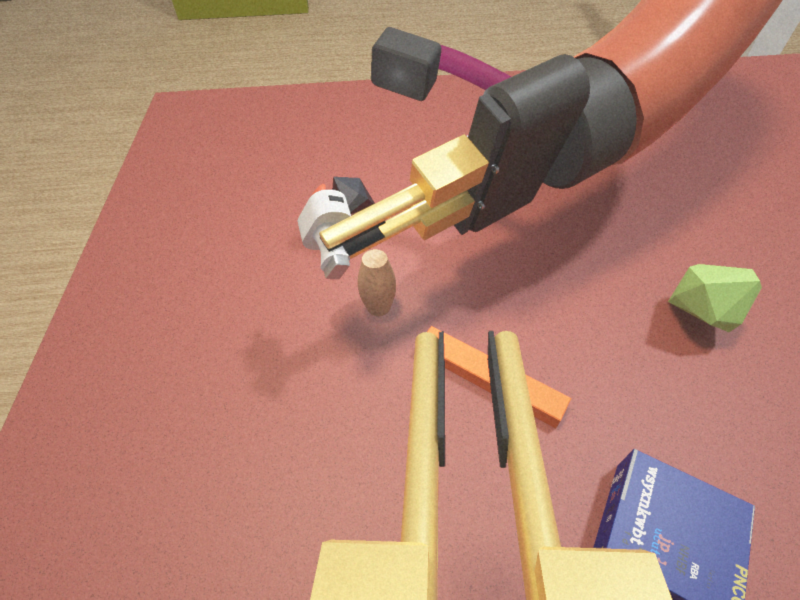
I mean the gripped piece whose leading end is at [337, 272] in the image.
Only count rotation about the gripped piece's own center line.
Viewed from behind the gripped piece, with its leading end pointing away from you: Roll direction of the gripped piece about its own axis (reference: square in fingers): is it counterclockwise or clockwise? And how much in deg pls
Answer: Counterclockwise, 29°

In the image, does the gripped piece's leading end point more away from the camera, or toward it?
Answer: Toward
